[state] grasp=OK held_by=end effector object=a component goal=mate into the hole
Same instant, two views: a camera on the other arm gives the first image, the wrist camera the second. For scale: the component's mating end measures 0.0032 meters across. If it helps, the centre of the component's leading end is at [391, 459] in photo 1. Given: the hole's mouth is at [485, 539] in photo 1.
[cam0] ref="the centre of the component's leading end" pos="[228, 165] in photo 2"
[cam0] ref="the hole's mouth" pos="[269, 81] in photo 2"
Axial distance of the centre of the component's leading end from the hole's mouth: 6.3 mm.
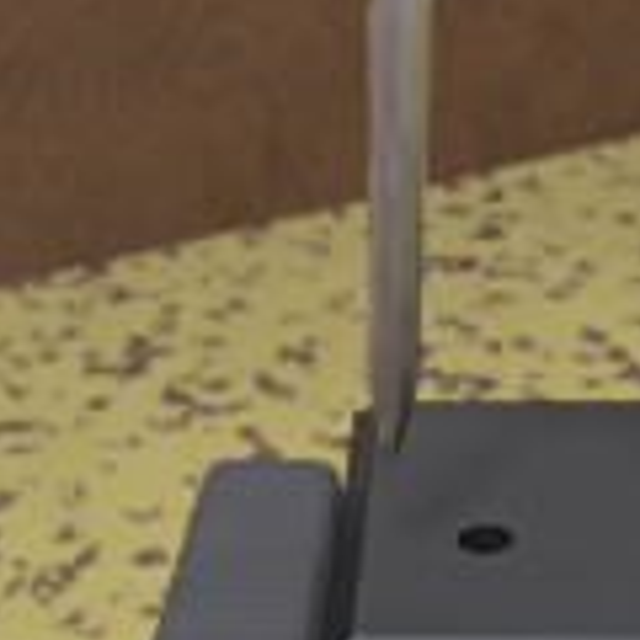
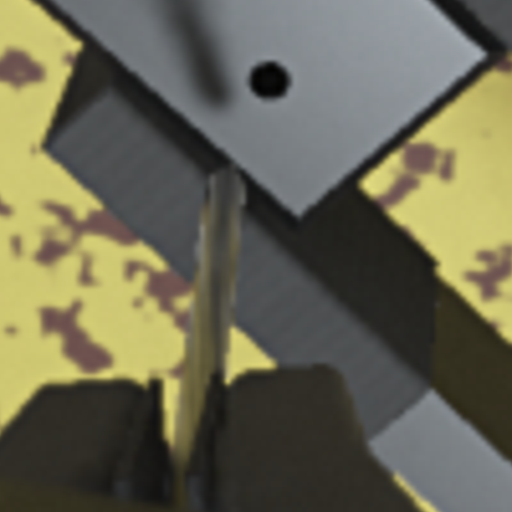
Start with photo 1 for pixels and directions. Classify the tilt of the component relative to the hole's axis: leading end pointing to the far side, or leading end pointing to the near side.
near side
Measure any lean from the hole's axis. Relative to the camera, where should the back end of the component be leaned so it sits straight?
Toward the camera
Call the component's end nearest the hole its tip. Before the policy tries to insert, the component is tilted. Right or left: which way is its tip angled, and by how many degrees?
Left, 3.0 degrees
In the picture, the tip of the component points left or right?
left
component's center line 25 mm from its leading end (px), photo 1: [400, 54]
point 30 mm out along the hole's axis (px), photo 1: [479, 78]
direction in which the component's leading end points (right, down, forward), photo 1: [-0.05, 0.89, 0.45]
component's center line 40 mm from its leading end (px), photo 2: [201, 394]
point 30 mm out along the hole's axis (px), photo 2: [258, 257]
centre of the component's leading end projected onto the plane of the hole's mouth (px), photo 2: [231, 130]
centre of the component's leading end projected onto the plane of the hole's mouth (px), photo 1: [394, 548]
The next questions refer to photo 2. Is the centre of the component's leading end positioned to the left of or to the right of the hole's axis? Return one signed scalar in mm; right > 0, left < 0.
-2.9
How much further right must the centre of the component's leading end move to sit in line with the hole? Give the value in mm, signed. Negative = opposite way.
2.9
